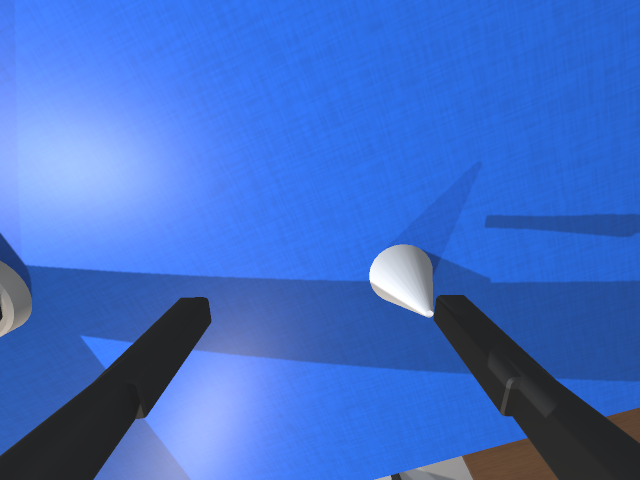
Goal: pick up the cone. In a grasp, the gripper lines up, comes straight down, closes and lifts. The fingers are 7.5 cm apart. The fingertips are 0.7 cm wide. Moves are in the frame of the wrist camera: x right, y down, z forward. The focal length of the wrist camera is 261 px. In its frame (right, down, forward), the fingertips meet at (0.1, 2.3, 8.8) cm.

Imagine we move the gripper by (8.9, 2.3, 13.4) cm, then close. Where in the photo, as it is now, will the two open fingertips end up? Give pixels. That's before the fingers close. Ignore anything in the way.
(380, 295) and (469, 294)

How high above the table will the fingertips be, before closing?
4.6 cm

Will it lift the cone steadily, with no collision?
Yes
